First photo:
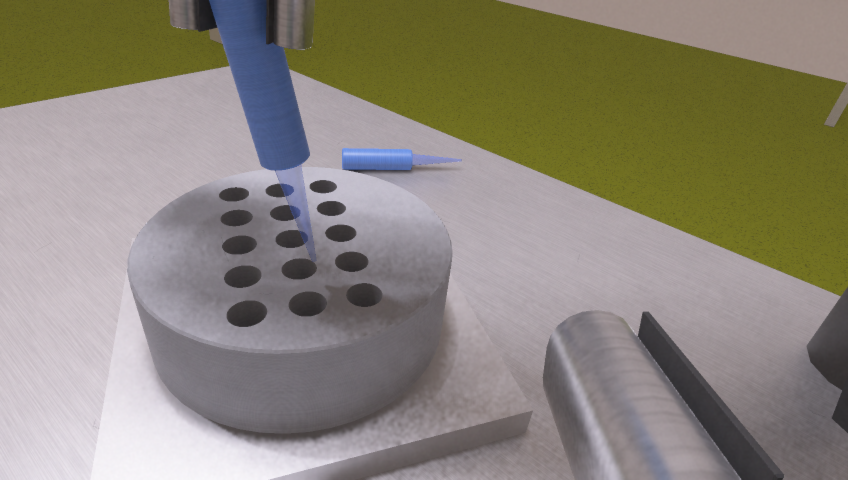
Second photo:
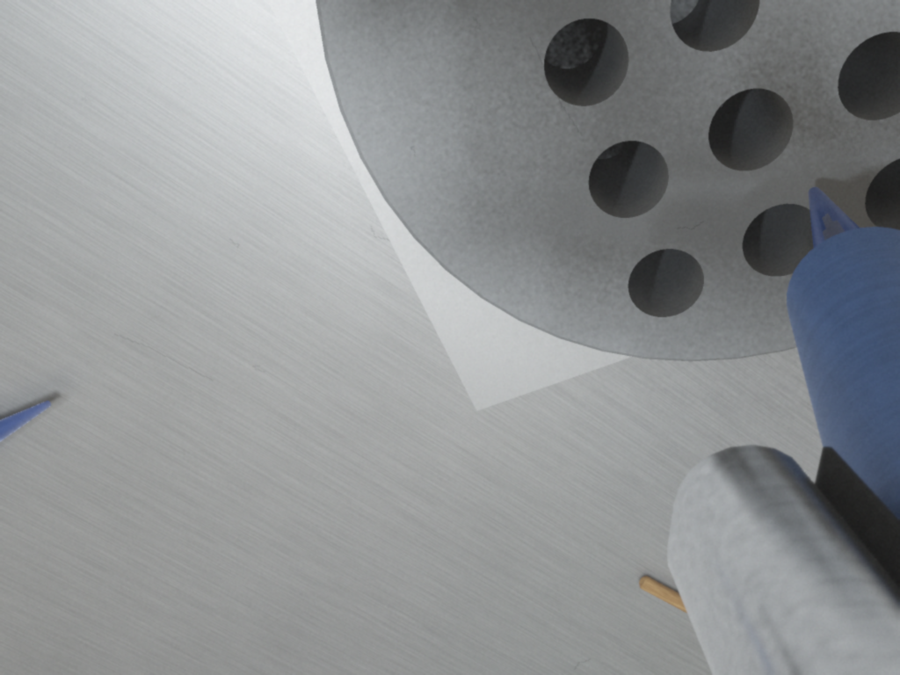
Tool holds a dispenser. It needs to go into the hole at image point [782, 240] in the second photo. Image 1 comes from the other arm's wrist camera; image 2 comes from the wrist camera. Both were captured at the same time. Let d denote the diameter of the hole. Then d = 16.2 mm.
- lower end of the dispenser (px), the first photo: (314, 260)
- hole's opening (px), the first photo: (307, 303)
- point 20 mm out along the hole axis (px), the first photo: (306, 267)
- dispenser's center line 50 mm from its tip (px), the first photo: (284, 156)
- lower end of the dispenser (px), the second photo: (814, 192)
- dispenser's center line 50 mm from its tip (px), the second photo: (865, 298)
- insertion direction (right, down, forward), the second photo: [0.06, -0.45, 0.89]
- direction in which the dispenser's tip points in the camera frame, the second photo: [0.26, -0.44, 0.86]
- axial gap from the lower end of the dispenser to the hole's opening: 12.7 mm
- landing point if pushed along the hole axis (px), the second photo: (792, 174)
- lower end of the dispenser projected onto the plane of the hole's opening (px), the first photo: (315, 282)

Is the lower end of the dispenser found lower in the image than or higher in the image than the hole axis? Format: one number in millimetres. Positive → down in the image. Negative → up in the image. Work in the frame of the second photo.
-14.2

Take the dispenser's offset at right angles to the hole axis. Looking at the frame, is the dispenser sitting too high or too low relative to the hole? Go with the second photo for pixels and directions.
Too high

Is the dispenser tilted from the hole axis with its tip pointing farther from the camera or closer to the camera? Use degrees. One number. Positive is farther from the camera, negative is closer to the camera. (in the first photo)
-3.6

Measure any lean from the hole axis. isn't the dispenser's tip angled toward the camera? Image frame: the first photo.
yes

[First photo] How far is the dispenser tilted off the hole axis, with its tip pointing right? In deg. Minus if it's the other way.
11.0

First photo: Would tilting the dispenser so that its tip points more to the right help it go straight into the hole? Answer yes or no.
no
